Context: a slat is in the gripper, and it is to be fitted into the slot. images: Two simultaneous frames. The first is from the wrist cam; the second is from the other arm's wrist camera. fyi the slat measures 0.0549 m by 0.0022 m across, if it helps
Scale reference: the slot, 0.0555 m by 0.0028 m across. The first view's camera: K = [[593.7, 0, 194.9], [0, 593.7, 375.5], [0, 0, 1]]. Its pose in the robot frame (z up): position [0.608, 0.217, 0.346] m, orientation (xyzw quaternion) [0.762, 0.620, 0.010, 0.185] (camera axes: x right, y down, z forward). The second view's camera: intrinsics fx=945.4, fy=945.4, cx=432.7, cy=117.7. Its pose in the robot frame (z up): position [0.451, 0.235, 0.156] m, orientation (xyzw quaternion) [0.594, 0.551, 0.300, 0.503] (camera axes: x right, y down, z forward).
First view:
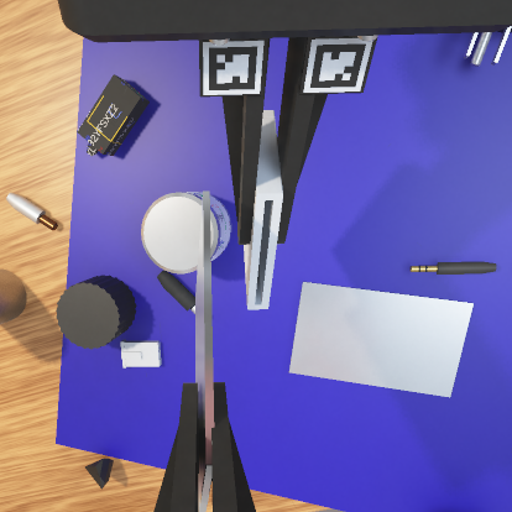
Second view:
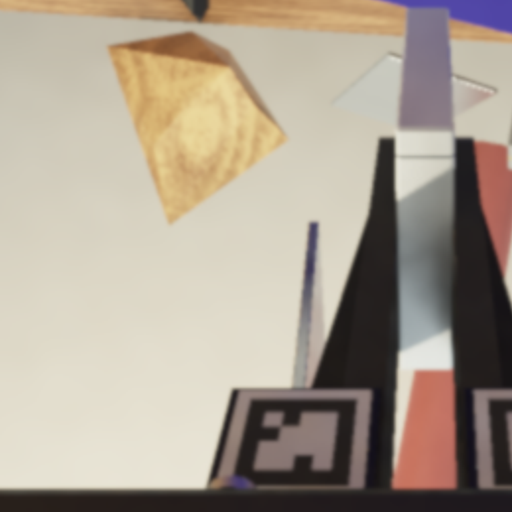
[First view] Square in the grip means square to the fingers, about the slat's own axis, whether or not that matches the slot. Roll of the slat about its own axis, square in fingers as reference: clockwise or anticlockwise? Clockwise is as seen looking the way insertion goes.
Clockwise
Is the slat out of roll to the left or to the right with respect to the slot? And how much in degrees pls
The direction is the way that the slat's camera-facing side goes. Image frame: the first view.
4° right
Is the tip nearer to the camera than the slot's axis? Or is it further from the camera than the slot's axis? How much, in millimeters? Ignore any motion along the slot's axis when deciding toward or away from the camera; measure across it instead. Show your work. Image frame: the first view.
The first view: tip at [201, 250], slot at [263, 258]
The second view: tip at [307, 293], slot at [427, 267]
Let g be the gap along the axis, d the offset away from the first view's camera, and s the offset to the right in the first view
s ≈ -21.9 mm
In the first view it looks -4.9 mm out along the axis: 0.75 g + 0.66 d + 0.04 s = -4.9
In the second view it looks 4.6 mm out along the axis: 0.85 g - 0.53 d + 0.04 s = 4.6
Solving: g = 1.5 mm, d = -7.9 mm
So: 7.9 mm nearer
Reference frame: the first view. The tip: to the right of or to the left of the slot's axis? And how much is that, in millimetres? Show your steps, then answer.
Tip at [201, 250], slot at [263, 258]
Gap along the axis ≈ 1.5 mm
Pushed straight in, it lands at [201, 247]
Its miss has a component of 60.9 px to the left
Scale that way ≈ 2.78 px/mm
Offset = 60.9 / 2.78 = 21.9 mm
So: 21.9 mm left
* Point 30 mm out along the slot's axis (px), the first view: [268, 325]
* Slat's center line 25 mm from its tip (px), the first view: [202, 306]
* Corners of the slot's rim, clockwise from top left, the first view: [265, 200], [273, 200], [261, 305], [254, 305]
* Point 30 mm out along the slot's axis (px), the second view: [427, 393]
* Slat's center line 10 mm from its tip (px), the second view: [309, 337]
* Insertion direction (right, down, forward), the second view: [0.00, -0.92, -0.39]
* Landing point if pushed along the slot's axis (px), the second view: [306, 286]
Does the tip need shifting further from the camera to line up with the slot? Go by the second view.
Yes
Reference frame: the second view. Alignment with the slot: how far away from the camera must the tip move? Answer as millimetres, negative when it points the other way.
+4.6
